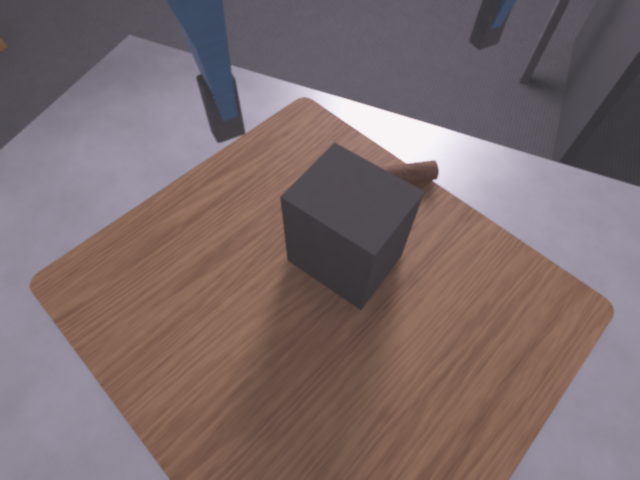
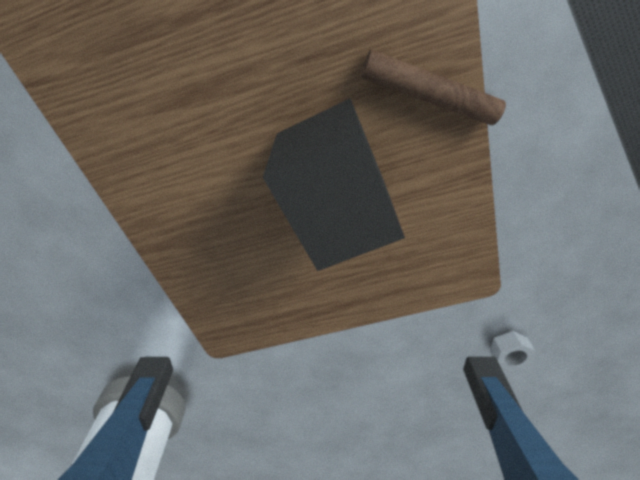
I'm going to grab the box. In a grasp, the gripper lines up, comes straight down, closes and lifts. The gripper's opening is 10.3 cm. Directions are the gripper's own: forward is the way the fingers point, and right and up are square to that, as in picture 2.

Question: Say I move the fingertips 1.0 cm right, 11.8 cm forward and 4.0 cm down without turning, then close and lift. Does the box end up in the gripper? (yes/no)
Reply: no

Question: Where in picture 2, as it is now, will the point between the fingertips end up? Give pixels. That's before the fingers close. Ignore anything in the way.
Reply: (333, 262)

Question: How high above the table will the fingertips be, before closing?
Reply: 5.1 cm

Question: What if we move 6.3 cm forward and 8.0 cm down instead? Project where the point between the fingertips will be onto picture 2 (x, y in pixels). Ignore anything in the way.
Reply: (318, 368)

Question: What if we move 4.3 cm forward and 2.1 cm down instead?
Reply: (318, 319)

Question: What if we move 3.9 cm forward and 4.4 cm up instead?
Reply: (318, 200)

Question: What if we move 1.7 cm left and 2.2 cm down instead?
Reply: (273, 401)
